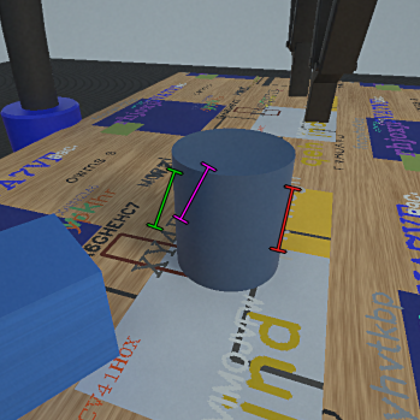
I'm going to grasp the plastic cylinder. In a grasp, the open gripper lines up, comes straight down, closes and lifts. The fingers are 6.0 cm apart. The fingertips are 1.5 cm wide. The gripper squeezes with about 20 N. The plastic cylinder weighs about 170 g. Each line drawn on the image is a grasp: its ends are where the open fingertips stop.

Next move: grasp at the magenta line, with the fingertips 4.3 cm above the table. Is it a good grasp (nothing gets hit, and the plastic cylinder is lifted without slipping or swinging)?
Yes
